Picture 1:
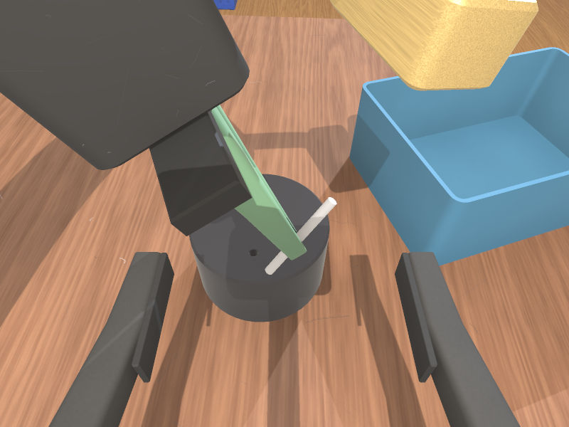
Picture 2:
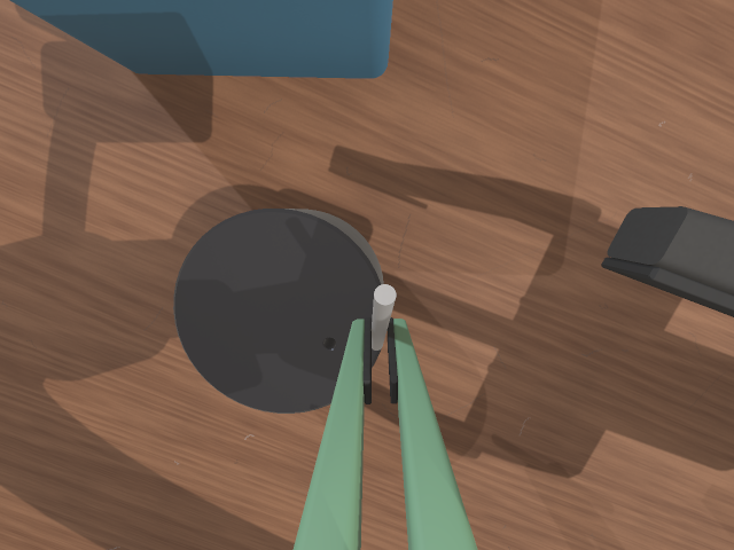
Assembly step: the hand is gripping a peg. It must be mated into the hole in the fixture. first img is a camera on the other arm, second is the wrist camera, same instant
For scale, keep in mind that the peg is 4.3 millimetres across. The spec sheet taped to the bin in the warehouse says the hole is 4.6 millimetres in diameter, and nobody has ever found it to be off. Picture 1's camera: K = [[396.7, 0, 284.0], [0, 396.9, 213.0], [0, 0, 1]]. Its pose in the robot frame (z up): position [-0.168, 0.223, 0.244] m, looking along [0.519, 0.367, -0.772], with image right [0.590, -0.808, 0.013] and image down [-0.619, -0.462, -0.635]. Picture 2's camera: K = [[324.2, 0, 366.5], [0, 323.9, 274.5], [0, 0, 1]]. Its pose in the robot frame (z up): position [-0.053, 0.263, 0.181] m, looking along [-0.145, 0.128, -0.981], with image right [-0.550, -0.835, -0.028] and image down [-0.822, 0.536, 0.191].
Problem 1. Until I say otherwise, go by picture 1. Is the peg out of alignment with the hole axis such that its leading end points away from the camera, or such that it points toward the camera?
toward
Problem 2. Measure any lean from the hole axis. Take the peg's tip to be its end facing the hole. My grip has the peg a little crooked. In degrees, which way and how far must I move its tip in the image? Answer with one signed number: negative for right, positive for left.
-33°
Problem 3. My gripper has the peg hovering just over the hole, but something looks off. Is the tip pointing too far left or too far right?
Too far left.
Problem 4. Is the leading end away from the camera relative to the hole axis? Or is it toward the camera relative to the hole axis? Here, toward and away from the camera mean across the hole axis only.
toward
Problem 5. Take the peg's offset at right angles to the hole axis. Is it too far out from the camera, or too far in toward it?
Too far in toward the camera, 16 mm.
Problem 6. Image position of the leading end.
(268, 271)
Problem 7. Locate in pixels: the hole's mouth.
(253, 252)
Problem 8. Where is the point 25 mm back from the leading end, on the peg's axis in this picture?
(297, 239)
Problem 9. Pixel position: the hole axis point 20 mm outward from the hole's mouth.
(251, 229)
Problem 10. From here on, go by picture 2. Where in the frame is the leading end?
(376, 344)
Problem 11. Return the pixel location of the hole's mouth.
(329, 343)
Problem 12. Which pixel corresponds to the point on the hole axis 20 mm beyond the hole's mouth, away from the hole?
(320, 370)
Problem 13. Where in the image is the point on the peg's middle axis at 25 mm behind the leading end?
(379, 326)
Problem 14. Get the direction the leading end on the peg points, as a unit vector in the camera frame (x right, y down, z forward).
[-0.01, 0.39, 0.92]
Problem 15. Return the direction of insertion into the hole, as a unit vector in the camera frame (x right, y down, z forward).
[0.03, -0.19, 0.98]
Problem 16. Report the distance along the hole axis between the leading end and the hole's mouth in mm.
6 mm
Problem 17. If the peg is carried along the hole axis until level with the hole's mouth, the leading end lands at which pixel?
(376, 337)
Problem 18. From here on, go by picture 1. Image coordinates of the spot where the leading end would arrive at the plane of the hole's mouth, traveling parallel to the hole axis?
(269, 277)
